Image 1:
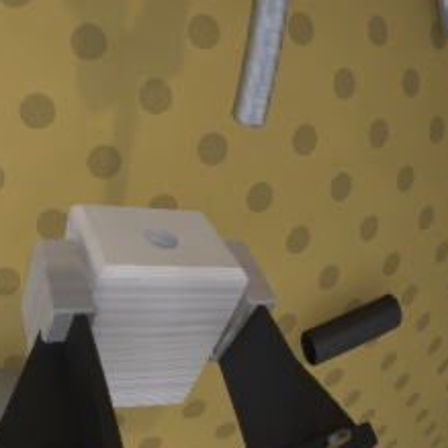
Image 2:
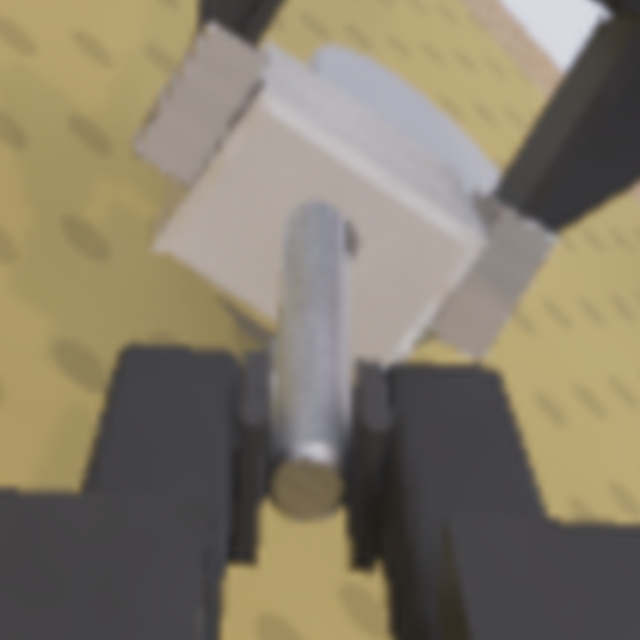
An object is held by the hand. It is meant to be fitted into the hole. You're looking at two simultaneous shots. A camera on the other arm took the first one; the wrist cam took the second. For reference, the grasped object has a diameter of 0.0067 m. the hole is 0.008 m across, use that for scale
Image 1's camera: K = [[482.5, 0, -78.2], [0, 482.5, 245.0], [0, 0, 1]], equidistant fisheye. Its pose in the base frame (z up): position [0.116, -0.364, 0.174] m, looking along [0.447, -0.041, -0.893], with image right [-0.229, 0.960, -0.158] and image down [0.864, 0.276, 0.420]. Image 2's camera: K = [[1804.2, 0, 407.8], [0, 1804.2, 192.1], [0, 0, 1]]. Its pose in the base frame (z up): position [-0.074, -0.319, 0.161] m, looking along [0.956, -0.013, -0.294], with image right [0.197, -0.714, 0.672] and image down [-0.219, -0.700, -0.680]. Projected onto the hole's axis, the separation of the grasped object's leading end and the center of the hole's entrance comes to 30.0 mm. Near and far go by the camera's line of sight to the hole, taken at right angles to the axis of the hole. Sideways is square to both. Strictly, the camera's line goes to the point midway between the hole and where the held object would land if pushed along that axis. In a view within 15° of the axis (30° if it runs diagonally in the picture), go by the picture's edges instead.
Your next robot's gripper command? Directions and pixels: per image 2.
Swing the object's rear end 2° toward the top of the picture, pivoting on its tip. Move the object 1.9 mm to the right and 9.9 mm toward the bottom of the picture. Then guide it straight in.
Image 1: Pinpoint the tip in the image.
[247, 123]
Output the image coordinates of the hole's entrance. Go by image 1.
[160, 237]
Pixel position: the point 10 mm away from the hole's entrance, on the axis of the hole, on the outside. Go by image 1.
[173, 197]
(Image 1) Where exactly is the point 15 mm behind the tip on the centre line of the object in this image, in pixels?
[264, 42]
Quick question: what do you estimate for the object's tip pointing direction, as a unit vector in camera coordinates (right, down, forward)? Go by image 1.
[-0.01, 0.84, 0.54]
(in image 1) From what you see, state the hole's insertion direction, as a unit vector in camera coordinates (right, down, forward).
[-0.01, 0.82, 0.58]
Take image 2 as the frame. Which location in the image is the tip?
[315, 227]
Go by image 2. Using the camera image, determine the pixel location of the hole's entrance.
[328, 244]
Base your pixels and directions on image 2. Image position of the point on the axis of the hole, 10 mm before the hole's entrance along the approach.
[329, 264]
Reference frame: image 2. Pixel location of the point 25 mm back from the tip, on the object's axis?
[313, 299]
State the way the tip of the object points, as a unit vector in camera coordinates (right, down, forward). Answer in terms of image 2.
[-0.04, -0.26, 0.96]
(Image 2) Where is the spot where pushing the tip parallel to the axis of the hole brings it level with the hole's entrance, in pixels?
[312, 169]
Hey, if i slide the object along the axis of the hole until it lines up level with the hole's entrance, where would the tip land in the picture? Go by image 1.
[202, 258]
